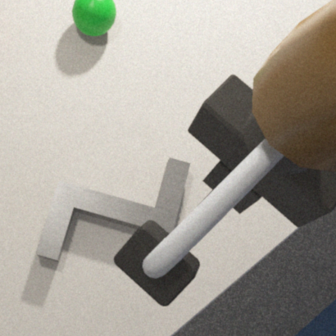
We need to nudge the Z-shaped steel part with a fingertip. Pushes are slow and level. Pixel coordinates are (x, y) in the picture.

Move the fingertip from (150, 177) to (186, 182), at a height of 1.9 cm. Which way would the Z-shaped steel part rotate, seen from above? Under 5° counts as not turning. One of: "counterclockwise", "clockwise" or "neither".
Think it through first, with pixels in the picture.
In the picture, it goes mostly right.
The center of mass is at (114, 209).
The push's line passes above the center of mass.
Pushing right, above the center of mass, turns it clockwise.
Answer: clockwise
